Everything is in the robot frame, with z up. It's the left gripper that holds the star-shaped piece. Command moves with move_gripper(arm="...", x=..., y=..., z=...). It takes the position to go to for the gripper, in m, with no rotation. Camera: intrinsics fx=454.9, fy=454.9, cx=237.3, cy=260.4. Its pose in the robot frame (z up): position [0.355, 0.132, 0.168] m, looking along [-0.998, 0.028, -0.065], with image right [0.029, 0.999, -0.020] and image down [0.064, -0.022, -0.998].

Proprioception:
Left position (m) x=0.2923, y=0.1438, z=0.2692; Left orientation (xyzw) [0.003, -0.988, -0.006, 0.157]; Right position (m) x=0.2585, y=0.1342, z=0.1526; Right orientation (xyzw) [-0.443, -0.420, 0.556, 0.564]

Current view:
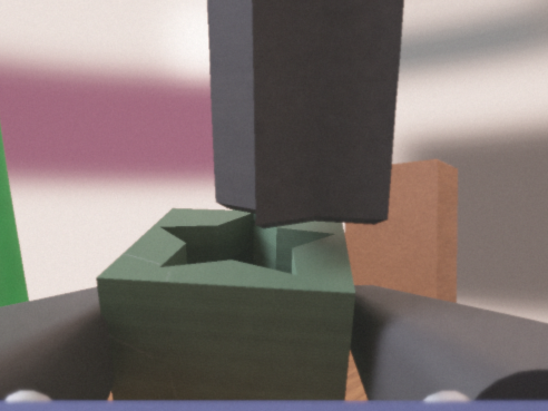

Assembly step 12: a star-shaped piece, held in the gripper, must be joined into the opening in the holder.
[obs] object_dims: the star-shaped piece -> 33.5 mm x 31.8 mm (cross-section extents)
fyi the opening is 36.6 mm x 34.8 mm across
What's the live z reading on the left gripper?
0.2692

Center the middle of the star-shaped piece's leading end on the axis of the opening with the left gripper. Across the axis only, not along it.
move_gripper(arm="left", x=0.2910, y=0.1318, z=0.2696)
